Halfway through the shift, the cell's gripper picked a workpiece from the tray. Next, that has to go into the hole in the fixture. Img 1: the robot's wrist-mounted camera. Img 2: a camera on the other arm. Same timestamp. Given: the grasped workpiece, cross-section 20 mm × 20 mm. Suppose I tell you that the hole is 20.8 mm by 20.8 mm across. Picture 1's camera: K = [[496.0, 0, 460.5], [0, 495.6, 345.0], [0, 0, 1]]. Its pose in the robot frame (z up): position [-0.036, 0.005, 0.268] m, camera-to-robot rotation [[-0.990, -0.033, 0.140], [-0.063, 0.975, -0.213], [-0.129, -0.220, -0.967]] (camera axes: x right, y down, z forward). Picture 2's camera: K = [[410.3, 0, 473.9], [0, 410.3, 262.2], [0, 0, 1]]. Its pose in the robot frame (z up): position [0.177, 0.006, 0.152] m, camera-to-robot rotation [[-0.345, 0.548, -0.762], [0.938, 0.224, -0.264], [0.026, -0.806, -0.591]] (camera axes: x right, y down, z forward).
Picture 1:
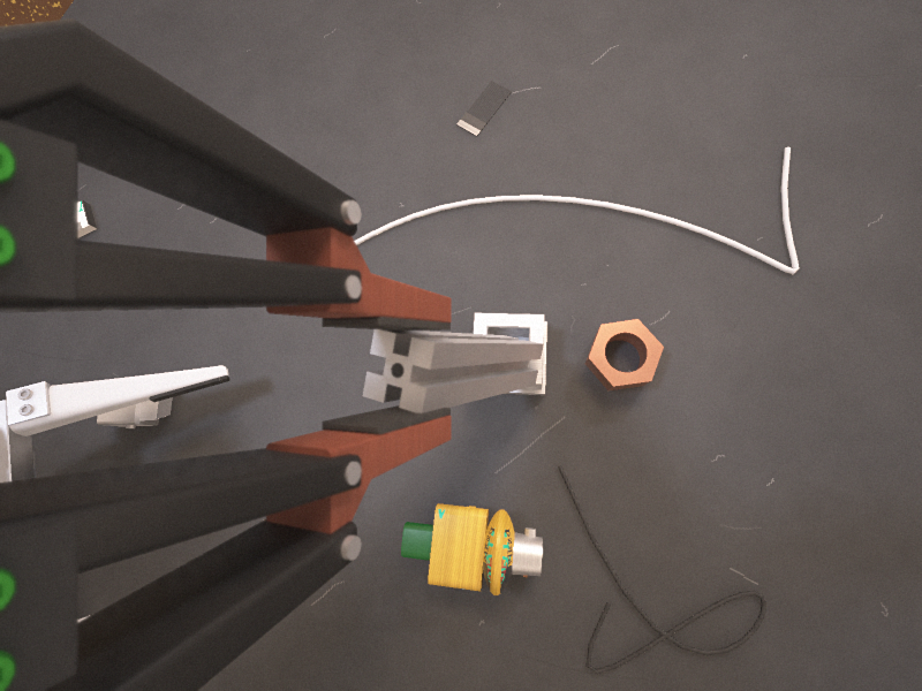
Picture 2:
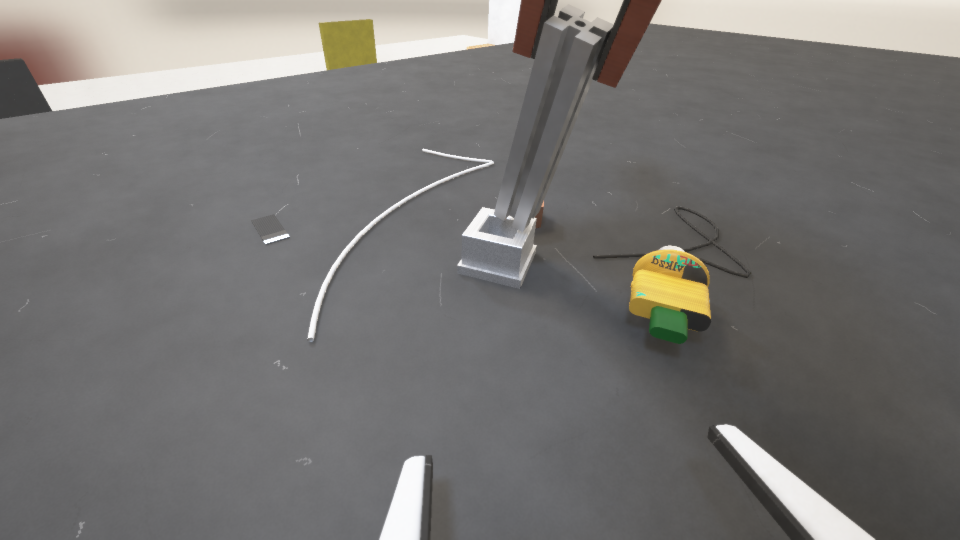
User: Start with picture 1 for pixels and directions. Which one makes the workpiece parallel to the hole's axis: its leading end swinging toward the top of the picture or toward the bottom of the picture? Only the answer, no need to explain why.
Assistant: Down

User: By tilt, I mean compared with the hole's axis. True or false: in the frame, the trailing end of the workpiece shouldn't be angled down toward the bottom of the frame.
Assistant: True

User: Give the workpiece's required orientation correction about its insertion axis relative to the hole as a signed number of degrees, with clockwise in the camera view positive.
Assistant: -12°

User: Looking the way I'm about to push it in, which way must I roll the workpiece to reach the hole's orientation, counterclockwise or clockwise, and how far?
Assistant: Counterclockwise, 12°.

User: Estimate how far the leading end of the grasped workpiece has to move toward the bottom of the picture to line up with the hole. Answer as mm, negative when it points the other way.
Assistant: -7.8

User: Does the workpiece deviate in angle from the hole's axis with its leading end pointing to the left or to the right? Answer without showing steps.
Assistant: Right

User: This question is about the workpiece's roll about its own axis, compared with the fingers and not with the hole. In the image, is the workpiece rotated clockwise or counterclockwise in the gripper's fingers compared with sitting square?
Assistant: clockwise

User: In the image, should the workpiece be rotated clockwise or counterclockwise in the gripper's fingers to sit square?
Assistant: counterclockwise
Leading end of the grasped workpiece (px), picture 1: [519, 360]
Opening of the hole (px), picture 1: [507, 347]
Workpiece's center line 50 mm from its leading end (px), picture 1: [478, 363]
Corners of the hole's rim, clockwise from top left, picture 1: [487, 326], [529, 327], [528, 369], [485, 367]
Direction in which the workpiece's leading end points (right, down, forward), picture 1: [0.42, 0.00, 0.91]
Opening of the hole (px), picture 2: [500, 225]
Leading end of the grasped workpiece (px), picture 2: [516, 213]
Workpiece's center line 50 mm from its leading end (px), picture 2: [538, 147]
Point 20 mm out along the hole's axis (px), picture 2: [502, 195]
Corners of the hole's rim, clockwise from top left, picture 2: [489, 214], [522, 220], [512, 238], [478, 230]
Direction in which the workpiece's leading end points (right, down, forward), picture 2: [-0.13, 0.54, 0.83]
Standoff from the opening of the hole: 6.8 mm
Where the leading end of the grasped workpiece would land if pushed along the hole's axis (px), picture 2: [515, 223]
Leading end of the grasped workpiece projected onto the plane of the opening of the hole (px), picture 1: [519, 362]
